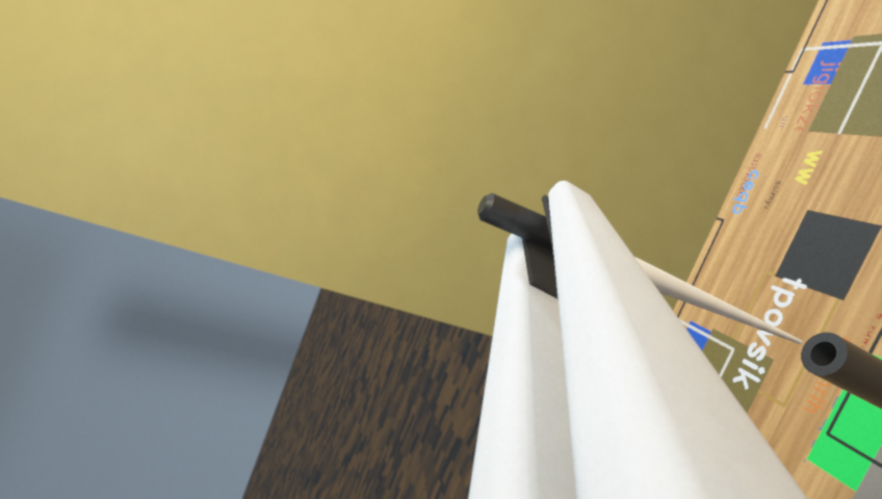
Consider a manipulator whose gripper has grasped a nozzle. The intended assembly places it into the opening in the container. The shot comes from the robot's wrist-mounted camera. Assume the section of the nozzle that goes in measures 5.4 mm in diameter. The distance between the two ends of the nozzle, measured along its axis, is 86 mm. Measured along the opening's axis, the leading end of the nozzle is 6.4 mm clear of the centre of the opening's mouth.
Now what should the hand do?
Tilt the nozzle's back end 4° up in the image, pivoting on its tip. Shift the nozzle 1.4 mm toward the camera. Then guide it straight in.
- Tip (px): [800, 342]
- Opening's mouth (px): [823, 353]
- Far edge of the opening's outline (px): [812, 348]
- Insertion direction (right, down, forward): [0.86, 0.41, 0.31]
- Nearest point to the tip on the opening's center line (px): [805, 344]
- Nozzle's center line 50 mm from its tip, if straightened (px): [641, 257]
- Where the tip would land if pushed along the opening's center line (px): [817, 351]
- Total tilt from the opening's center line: 4°
